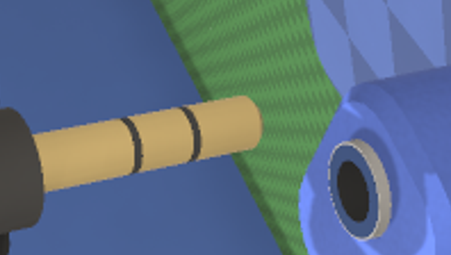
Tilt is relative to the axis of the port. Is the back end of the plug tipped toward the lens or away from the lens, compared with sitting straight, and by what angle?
Toward the lens, 7°
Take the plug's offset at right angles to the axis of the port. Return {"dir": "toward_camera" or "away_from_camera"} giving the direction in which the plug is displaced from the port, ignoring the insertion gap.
{"dir": "away_from_camera"}
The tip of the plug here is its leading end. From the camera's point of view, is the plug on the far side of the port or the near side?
The far side
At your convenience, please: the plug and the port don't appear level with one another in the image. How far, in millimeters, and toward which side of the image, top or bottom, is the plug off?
Toward the top, 10 mm
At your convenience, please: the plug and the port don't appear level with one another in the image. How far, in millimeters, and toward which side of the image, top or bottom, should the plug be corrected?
Toward the bottom, 10 mm
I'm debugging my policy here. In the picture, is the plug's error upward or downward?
Upward
